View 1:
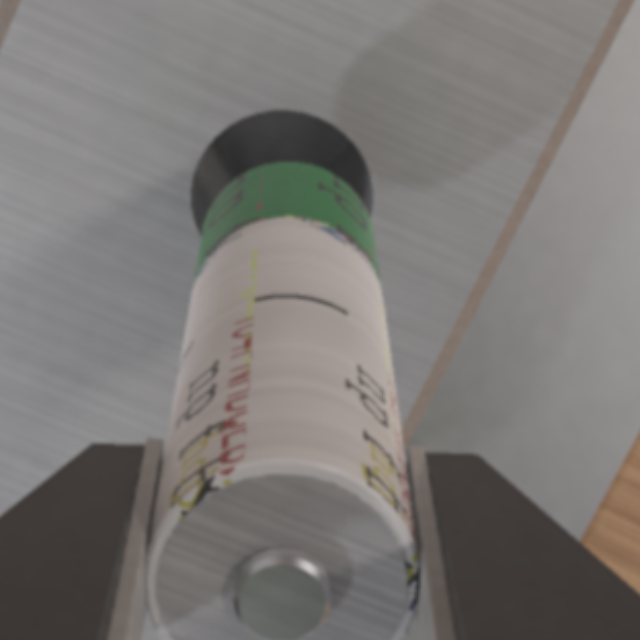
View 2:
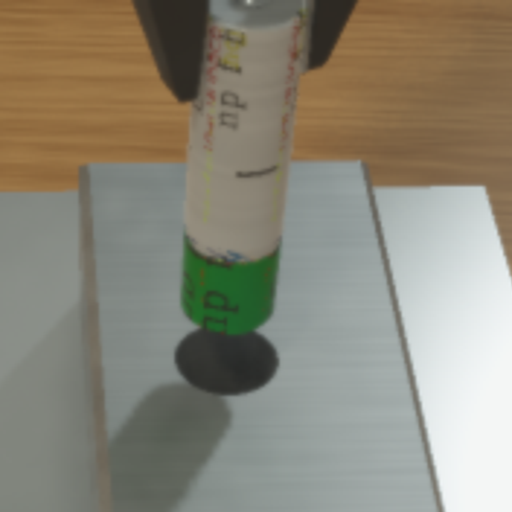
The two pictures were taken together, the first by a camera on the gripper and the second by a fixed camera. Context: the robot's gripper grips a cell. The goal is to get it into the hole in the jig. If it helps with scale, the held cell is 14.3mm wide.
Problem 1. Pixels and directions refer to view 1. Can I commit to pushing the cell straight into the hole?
Yes. It's lined up and straight, so guide it straight in.
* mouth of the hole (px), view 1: (281, 197)
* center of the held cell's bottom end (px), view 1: (288, 242)
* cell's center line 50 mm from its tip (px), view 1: (282, 588)
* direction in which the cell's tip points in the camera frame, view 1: [-0.02, -0.24, 0.97]
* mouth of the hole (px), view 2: (226, 359)
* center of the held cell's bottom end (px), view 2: (227, 304)
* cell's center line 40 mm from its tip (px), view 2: (246, 67)
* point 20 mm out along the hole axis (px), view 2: (235, 256)
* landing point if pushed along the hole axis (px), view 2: (222, 359)
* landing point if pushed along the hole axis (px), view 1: (288, 198)
